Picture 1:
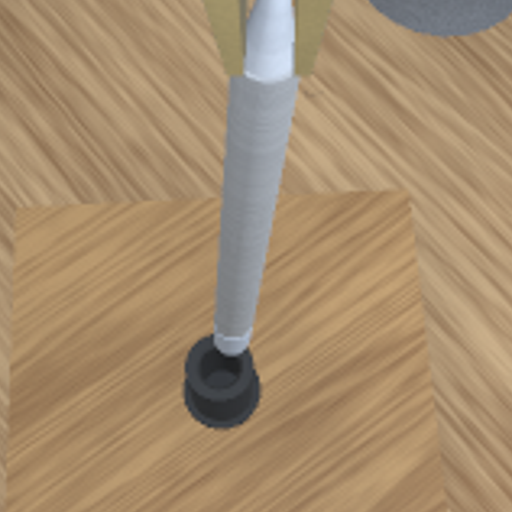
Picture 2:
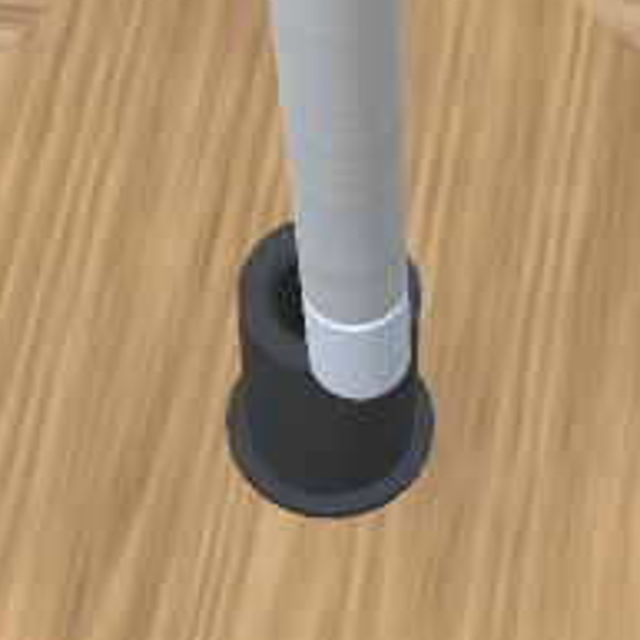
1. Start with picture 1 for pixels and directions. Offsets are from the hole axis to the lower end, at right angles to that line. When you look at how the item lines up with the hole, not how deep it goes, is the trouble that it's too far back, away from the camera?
Yes
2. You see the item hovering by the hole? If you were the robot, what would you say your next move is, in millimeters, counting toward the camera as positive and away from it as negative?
+6.9 mm
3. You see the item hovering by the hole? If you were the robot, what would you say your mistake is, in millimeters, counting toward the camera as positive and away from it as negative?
-6.9 mm
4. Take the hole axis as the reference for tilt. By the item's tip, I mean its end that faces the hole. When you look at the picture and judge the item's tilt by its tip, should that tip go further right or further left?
The tip should go further right.
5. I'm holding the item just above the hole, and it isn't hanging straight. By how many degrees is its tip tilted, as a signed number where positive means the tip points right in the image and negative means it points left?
-3°
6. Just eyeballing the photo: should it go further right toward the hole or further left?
It should go further left.
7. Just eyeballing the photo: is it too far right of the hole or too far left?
It's too far right.
